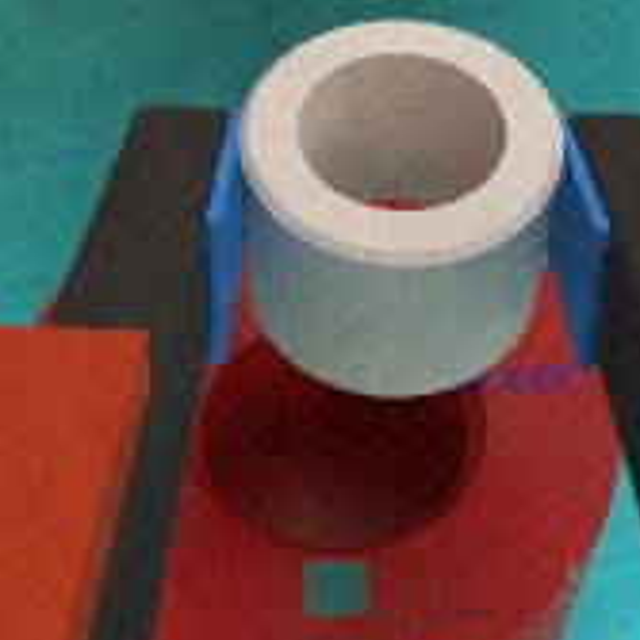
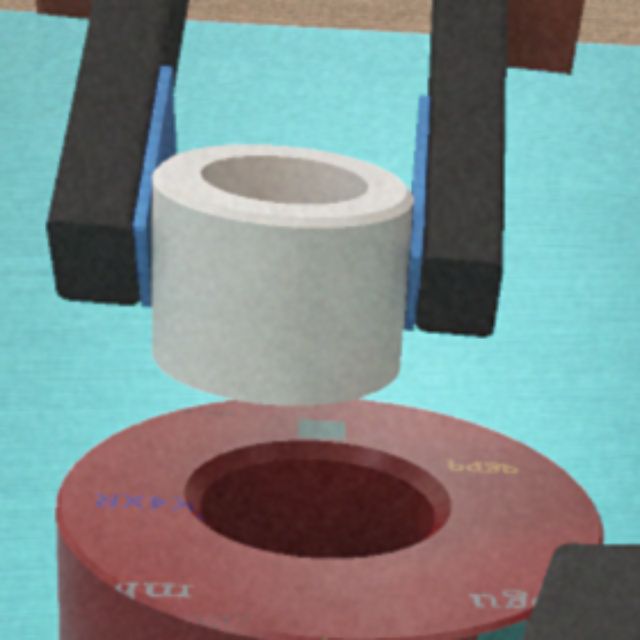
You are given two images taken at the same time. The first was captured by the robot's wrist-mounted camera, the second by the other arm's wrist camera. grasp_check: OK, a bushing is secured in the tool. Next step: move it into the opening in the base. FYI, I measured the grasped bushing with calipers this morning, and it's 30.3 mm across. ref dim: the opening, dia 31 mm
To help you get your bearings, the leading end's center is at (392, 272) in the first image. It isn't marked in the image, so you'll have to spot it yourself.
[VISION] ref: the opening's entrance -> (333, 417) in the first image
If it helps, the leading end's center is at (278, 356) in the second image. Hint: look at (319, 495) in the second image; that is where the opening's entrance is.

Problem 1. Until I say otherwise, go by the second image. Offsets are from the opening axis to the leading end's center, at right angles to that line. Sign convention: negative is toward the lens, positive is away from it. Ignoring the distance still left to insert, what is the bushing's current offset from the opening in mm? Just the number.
-5

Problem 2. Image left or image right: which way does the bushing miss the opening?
Image left
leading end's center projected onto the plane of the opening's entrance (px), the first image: (385, 382)
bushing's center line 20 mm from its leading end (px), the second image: (284, 199)
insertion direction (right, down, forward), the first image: [0.04, 0.66, 0.75]
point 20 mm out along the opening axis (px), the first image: (335, 317)
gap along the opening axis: 21 mm
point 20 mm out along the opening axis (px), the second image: (327, 355)
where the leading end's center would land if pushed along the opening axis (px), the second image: (272, 509)
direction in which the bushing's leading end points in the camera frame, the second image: [-0.13, 0.87, 0.47]
